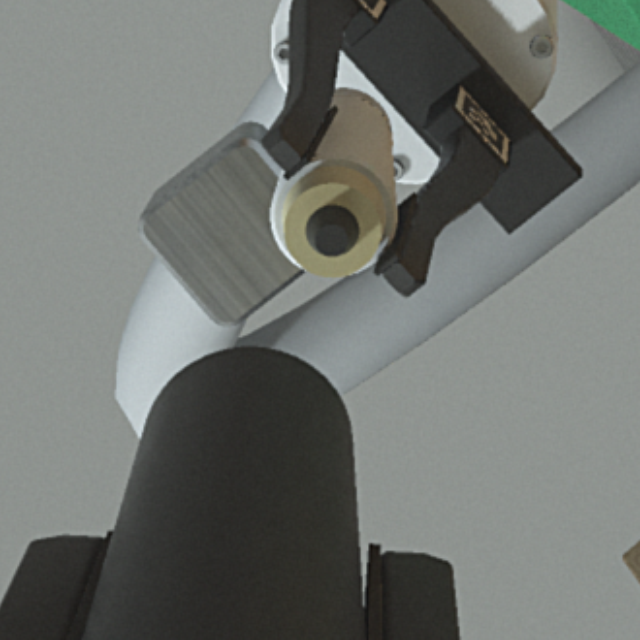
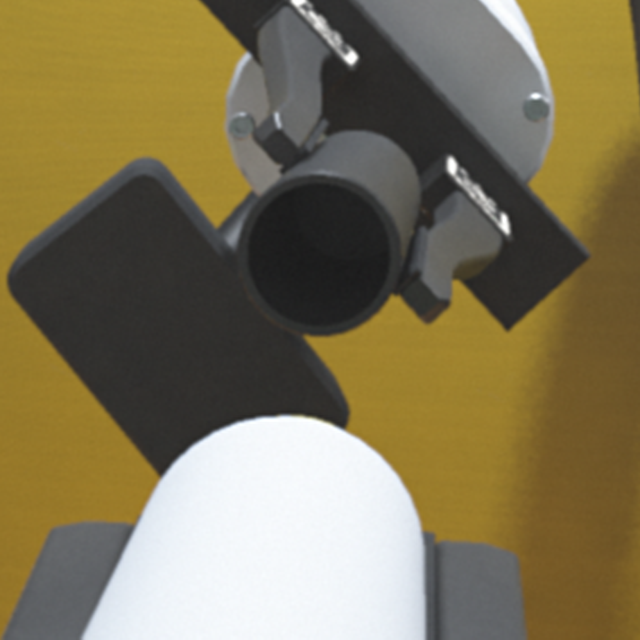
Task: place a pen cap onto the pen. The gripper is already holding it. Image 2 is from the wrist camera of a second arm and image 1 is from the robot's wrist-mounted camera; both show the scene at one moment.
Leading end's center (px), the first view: (248, 444)
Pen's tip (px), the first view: (331, 241)
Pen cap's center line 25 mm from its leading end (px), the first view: (231, 601)
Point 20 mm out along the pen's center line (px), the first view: (326, 286)
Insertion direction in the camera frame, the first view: [-0.06, -0.15, 0.99]
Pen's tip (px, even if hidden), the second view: (296, 487)
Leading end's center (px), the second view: (318, 254)
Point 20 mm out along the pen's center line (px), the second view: (313, 408)
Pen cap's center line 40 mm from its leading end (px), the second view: (350, 204)
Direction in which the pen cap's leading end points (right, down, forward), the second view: [-0.03, 0.00, -1.00]
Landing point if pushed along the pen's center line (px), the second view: (268, 412)
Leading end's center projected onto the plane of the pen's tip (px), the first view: (290, 254)

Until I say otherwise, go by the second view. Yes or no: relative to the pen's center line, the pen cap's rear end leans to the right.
Yes

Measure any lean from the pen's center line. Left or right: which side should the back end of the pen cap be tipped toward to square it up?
Left

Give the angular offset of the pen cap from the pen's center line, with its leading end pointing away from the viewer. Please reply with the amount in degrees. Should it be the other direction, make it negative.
-0.2

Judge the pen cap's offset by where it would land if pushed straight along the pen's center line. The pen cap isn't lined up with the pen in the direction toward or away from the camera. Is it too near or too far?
Too near

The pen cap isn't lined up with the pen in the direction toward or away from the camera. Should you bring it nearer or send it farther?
Farther

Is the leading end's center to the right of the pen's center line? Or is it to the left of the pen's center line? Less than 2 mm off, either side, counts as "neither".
Left

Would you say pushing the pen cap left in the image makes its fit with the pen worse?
Yes
